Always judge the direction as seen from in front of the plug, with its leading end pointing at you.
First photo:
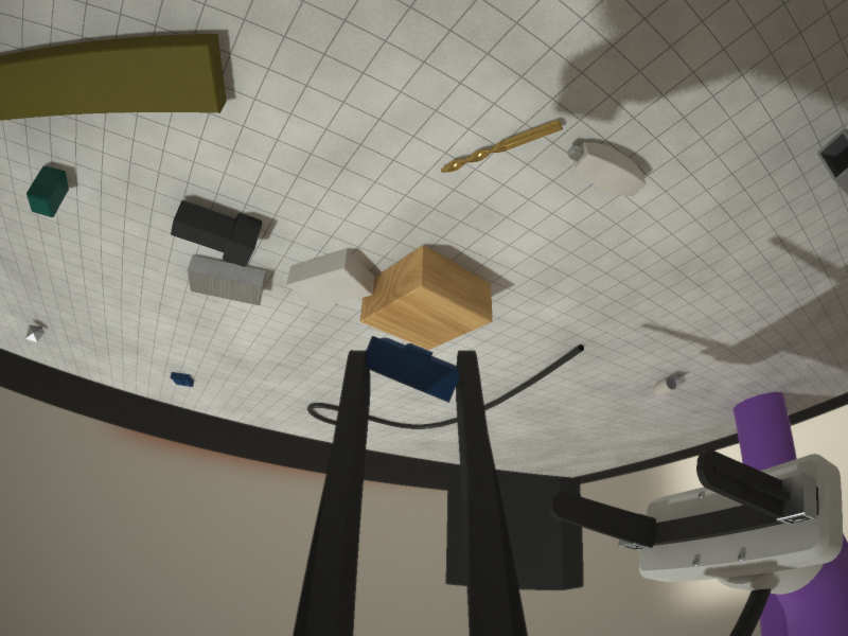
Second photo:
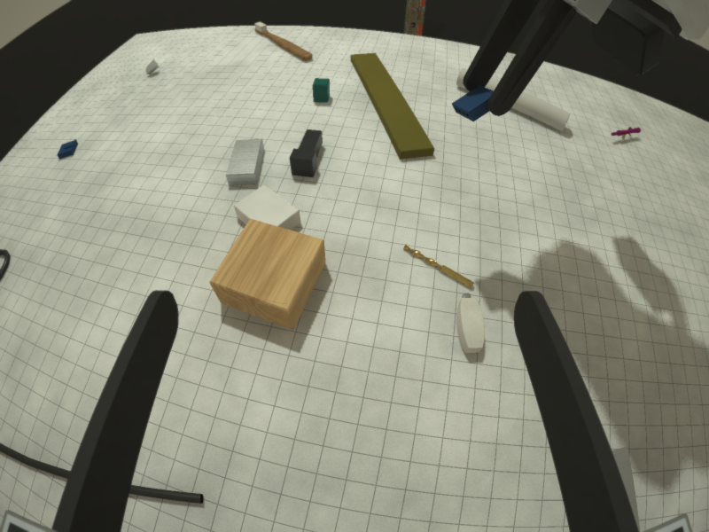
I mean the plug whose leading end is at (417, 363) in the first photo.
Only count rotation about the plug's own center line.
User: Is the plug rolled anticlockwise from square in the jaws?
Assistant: yes
